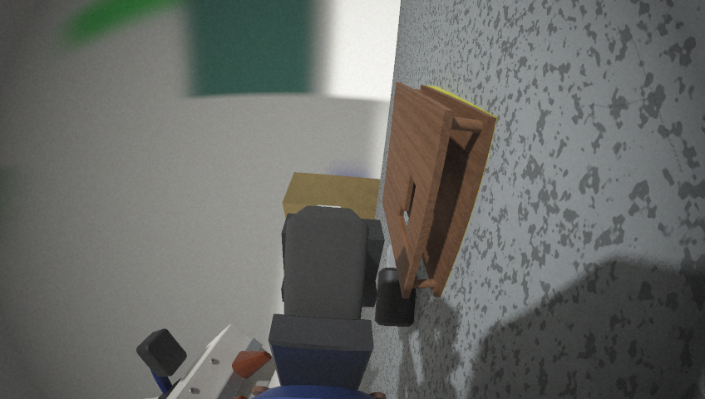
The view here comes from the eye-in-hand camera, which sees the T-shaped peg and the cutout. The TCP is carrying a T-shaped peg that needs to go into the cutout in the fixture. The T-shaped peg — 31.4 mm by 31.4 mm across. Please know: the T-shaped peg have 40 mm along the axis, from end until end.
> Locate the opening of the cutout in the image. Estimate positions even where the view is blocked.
(406, 207)

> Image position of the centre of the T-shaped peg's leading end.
(376, 257)

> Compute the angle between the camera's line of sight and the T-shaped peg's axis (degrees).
79

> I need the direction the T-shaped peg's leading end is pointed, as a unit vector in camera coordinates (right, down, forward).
[0.99, 0.08, 0.08]

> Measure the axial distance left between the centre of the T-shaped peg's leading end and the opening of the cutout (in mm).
17.7

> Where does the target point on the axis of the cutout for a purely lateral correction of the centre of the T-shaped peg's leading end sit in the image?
(373, 205)

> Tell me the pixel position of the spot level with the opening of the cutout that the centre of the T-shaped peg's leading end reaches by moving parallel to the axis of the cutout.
(414, 258)

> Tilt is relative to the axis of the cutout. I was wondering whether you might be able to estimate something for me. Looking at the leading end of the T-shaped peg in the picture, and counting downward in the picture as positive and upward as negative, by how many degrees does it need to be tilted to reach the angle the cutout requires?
-2°

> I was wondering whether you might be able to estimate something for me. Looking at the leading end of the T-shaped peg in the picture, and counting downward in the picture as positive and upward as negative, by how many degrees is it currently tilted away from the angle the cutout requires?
+2°

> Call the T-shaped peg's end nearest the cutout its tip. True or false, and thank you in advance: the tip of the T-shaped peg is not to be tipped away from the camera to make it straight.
True

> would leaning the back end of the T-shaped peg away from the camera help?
yes

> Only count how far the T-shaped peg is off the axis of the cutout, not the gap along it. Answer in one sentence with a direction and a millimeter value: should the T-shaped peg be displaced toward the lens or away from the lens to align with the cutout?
It should be displaced 17.2 mm away from the lens.

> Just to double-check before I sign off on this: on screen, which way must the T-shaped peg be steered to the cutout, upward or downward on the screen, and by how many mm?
Upward, 25.0 mm

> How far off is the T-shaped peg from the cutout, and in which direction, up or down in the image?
25.0 mm down

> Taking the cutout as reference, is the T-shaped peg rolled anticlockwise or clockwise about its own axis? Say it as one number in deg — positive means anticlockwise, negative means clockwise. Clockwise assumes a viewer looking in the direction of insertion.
1

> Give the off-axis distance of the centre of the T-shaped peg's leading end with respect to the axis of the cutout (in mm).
30.3
